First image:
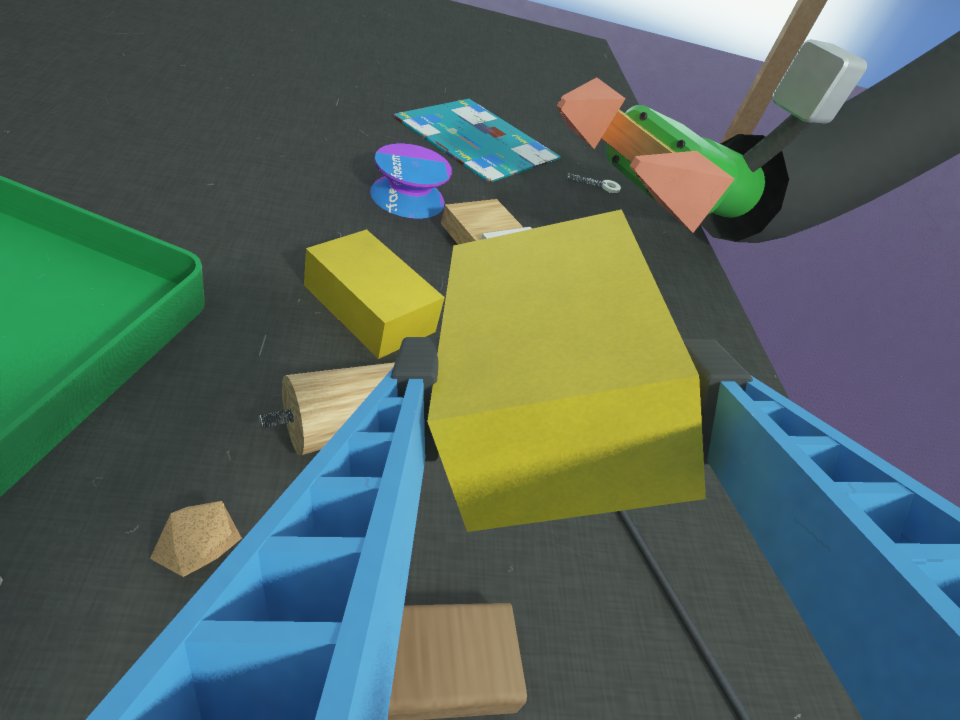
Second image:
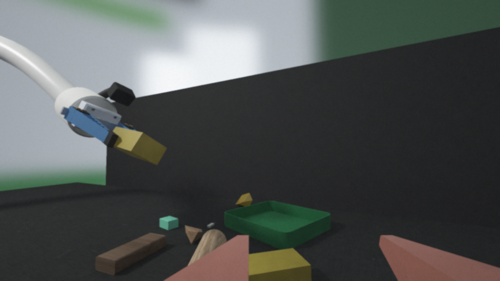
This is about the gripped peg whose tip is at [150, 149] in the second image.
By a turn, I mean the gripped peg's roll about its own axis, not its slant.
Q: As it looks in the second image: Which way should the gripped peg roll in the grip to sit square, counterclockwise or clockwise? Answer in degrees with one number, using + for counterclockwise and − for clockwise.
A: 14
